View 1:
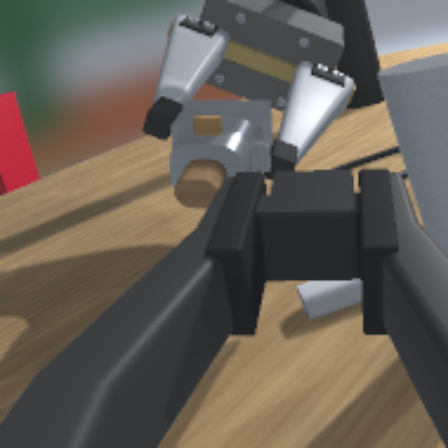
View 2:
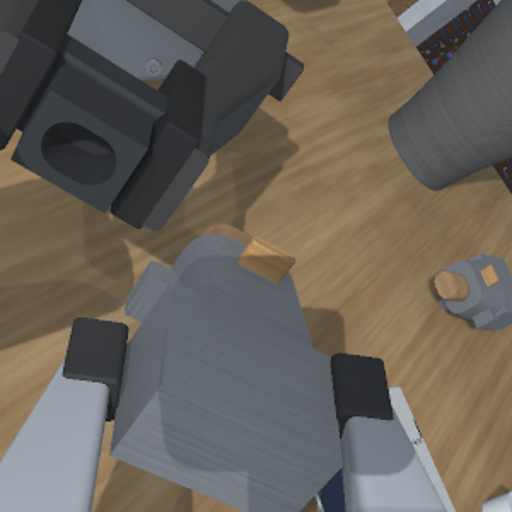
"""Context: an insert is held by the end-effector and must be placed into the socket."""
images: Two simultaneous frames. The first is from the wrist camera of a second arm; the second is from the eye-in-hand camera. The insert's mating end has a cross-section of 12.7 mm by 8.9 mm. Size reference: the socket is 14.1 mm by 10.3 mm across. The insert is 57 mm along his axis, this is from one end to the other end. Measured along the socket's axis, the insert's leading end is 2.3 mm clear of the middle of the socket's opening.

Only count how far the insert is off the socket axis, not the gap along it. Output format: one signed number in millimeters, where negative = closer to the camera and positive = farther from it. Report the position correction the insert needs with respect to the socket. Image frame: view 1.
-11.5
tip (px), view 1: [196, 194]
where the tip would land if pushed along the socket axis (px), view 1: [194, 198]
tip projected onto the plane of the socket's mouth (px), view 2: [229, 241]
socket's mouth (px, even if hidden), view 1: [315, 197]
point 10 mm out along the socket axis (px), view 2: [70, 179]

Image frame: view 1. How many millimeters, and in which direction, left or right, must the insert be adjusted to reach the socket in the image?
30.6 mm, right

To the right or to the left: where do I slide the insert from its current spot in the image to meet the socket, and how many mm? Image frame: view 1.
To the right, 30.6 mm
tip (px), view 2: [229, 247]
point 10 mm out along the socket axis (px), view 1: [317, 180]
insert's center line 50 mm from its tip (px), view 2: [227, 427]
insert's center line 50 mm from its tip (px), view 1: [227, 128]
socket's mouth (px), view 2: [78, 154]

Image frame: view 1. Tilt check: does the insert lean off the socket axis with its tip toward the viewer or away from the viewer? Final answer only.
toward

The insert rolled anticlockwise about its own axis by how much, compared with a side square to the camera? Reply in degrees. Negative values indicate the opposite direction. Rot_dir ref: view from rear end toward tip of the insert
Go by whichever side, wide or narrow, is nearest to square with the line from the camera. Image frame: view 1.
-28

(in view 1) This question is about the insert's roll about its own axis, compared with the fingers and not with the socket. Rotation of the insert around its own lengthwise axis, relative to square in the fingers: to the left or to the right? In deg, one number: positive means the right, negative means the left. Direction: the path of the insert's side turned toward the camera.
-21

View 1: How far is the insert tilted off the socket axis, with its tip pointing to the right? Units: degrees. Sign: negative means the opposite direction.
+1

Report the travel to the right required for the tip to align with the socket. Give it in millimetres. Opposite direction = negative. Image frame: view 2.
-30.2

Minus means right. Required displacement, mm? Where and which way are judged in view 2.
30.2 mm
